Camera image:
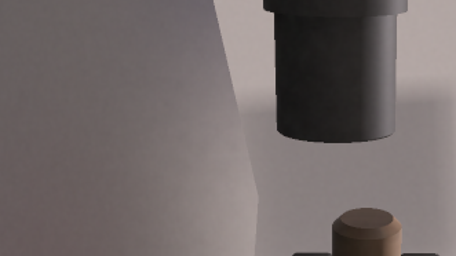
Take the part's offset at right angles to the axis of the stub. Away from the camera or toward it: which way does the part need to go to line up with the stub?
away
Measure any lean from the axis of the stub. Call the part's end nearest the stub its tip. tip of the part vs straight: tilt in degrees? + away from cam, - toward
-7°
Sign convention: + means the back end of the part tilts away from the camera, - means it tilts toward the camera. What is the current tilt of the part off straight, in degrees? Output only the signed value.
+7
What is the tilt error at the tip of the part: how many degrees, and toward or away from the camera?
7° toward the camera
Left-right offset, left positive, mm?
4 mm
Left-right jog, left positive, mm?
-4 mm
